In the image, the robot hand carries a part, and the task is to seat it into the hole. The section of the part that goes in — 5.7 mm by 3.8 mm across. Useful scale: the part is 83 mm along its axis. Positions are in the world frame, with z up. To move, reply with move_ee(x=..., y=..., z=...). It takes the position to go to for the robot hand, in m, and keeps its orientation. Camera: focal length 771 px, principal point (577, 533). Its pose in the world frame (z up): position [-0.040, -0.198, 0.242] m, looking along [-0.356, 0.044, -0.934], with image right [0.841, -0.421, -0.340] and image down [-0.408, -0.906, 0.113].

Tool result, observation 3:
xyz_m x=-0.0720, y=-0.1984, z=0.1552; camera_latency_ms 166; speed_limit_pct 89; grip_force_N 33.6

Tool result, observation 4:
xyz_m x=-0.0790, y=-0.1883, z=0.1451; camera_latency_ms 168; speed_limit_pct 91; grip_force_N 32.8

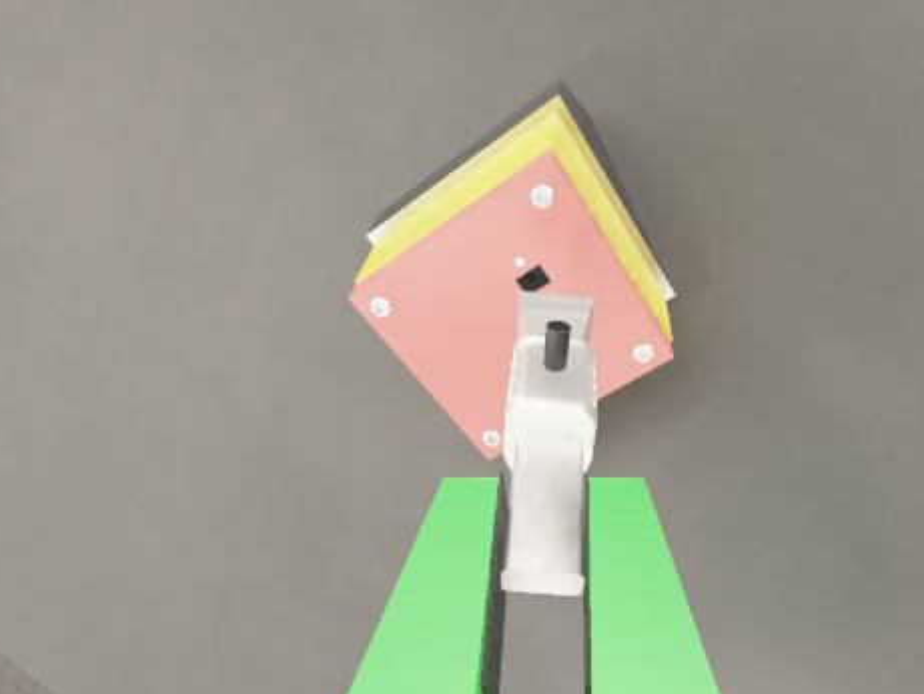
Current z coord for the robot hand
0.1451
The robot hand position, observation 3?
x=-0.0720, y=-0.1984, z=0.1552
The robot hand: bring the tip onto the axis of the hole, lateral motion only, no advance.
move_ee(x=-0.0864, y=-0.1887, z=0.1448)
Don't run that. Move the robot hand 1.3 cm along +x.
move_ee(x=-0.0660, y=-0.1883, z=0.1451)
